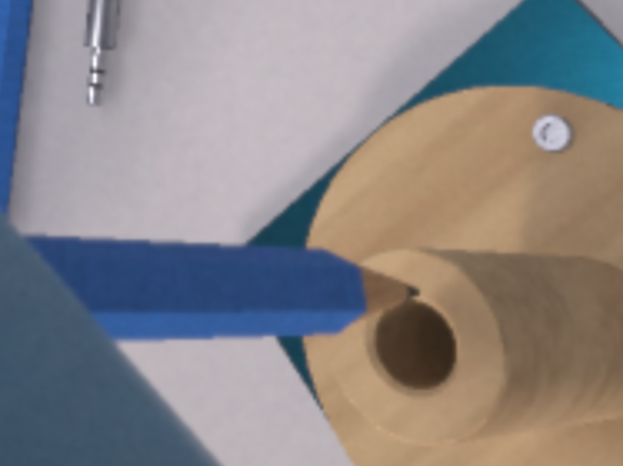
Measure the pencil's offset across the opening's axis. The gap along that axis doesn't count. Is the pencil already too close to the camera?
Yes
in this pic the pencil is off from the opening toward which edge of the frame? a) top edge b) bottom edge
a
